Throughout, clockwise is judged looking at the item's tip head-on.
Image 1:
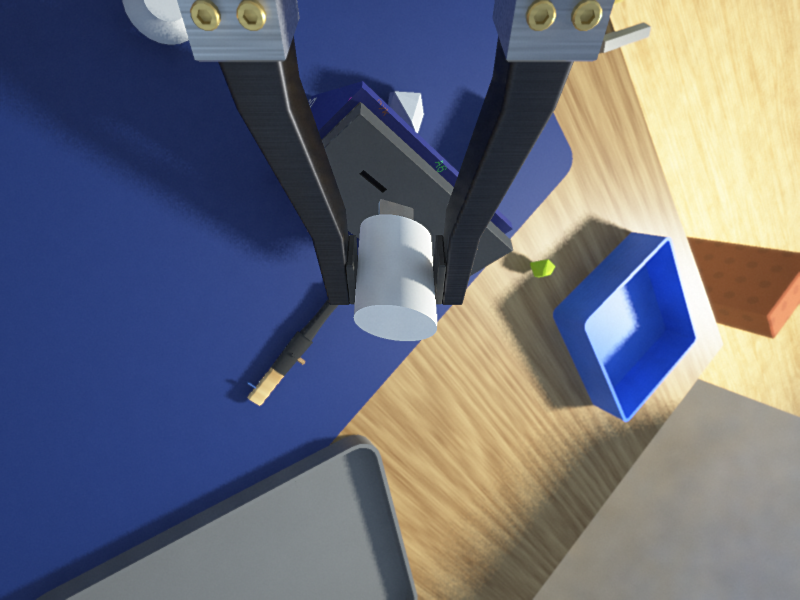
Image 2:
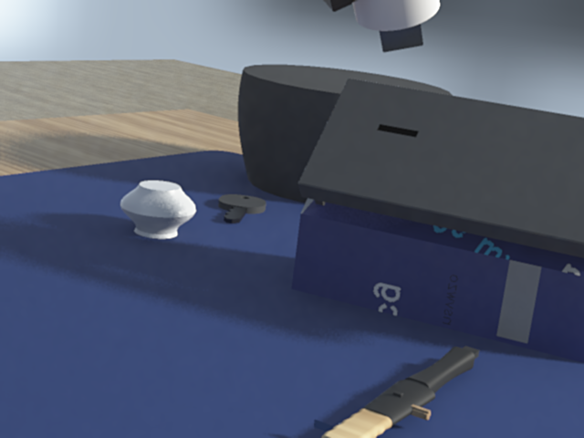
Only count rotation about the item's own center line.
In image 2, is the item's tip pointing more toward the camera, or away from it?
away
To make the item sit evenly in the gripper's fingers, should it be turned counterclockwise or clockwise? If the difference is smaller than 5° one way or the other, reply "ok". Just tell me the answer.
clockwise
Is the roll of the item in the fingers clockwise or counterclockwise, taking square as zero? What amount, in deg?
20° counterclockwise
